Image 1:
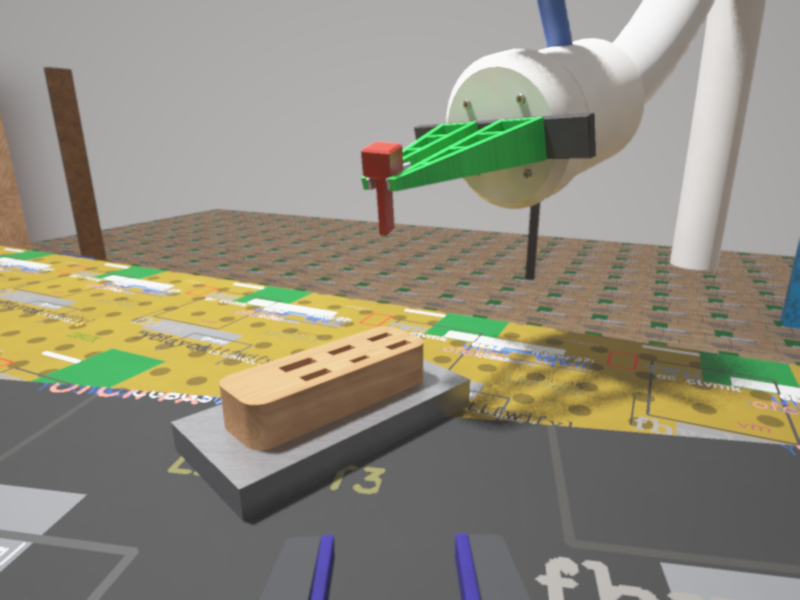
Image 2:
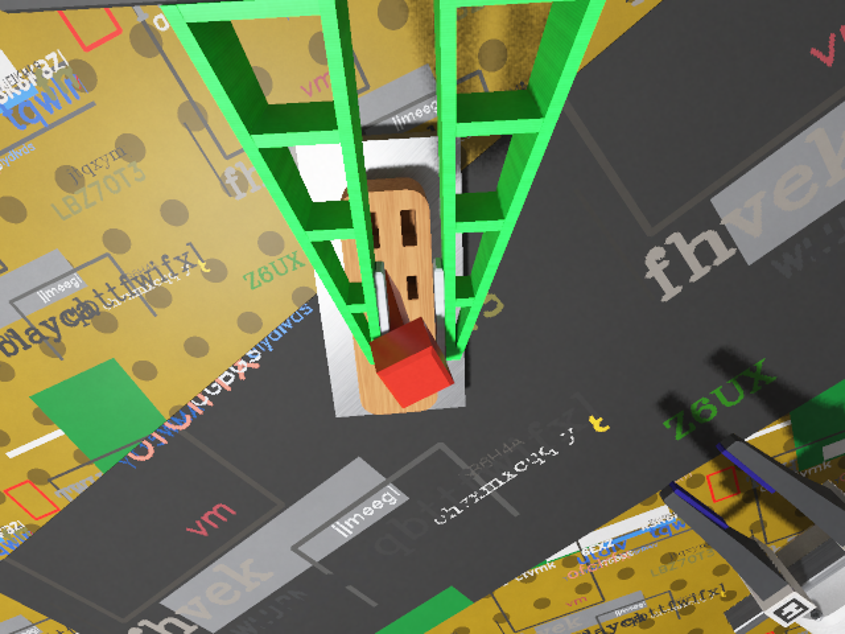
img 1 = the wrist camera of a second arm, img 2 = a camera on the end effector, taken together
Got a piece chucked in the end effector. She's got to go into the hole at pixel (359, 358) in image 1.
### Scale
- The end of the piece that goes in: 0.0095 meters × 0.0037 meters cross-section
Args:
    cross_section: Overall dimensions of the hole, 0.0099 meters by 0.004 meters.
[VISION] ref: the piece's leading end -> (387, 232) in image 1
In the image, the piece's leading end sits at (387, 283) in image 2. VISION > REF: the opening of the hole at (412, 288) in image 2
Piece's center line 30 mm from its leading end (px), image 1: (383, 168)
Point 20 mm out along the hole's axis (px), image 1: (358, 317)
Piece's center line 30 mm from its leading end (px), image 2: (408, 353)
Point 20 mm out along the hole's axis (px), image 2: (415, 310)
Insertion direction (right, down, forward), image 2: [-0.07, -0.44, 0.89]
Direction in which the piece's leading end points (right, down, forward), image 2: [-0.22, -0.59, 0.78]
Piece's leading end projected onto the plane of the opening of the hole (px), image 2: (385, 226)
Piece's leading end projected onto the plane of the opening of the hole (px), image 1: (388, 339)
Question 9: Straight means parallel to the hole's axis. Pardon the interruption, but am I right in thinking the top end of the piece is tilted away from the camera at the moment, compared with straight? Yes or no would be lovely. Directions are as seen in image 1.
No
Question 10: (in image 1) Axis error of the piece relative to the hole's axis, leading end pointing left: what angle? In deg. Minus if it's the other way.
-3.0
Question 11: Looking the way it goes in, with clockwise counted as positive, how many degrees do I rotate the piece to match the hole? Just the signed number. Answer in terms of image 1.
+22.8
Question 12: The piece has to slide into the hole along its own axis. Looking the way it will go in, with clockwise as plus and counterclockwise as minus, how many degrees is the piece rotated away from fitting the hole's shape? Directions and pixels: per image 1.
-22.8°
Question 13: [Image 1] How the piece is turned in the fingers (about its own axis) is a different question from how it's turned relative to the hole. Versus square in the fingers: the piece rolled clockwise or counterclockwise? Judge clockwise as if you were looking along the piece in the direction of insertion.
Counterclockwise
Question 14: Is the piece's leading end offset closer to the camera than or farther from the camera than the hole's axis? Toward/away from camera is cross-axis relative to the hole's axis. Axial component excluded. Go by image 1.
Farther
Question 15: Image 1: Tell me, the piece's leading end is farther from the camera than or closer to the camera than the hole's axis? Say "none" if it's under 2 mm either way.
Farther
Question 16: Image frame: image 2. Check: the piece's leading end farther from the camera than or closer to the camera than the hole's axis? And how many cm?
Closer, 2.52 cm
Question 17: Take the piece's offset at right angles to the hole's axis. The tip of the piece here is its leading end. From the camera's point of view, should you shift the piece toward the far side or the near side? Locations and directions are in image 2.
The far side
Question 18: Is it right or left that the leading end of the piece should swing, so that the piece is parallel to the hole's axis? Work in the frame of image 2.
Right
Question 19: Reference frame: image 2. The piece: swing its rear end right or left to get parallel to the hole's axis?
Left
